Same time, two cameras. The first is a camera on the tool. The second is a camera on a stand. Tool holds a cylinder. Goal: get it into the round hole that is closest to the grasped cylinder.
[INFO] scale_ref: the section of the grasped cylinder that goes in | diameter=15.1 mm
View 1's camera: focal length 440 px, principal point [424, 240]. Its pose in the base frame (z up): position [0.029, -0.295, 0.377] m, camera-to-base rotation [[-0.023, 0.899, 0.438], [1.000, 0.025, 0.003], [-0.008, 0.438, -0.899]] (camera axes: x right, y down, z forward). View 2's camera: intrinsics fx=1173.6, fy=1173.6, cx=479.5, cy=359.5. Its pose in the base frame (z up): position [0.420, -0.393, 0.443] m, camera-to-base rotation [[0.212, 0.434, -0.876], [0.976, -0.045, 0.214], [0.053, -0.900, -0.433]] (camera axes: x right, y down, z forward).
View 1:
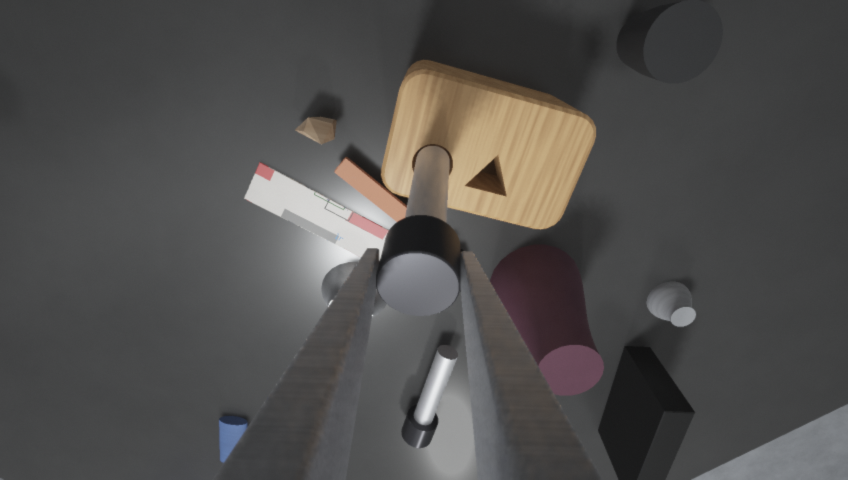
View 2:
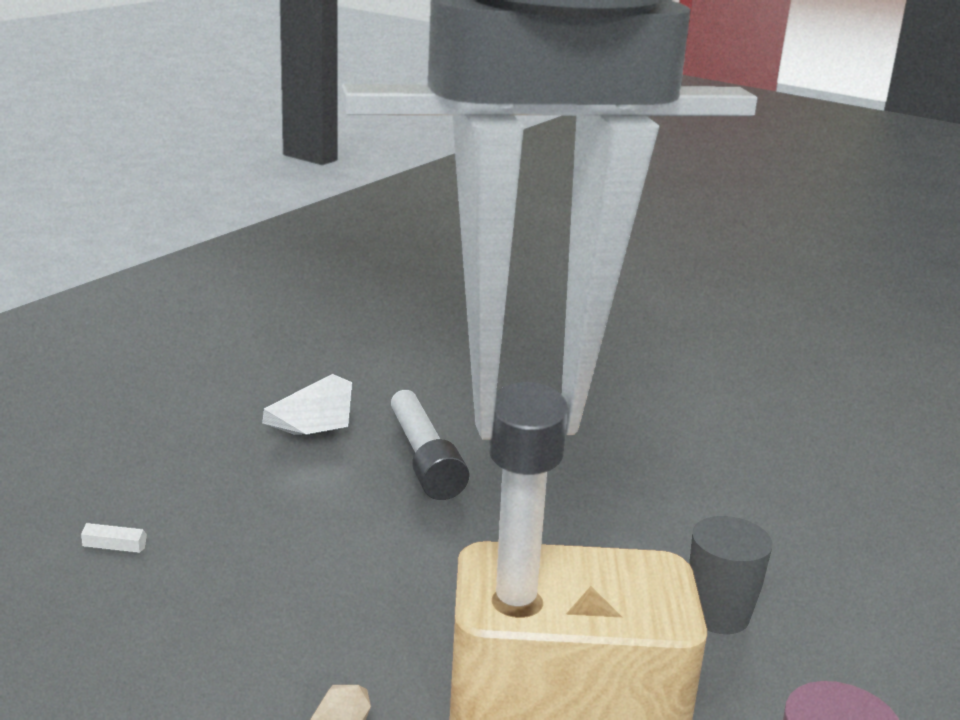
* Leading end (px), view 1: [432, 161]
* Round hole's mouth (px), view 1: [432, 164]
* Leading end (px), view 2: [516, 590]
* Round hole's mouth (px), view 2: [517, 601]
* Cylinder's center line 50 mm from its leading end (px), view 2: [523, 487]
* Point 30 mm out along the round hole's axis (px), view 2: [523, 532]
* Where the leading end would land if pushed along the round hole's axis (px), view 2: [516, 597]
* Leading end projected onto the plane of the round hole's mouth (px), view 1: [432, 159]

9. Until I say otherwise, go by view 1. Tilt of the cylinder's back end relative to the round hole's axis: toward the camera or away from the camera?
Away

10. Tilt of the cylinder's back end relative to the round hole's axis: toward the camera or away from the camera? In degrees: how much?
Away, 9°

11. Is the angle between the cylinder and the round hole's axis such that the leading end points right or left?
Right

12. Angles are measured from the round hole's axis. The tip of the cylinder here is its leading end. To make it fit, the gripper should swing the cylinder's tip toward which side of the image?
Left

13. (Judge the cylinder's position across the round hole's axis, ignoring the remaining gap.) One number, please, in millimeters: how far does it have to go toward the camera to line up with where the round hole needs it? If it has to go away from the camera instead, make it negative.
-2.3 mm

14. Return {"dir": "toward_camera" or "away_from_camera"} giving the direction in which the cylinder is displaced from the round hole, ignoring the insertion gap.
{"dir": "toward_camera"}
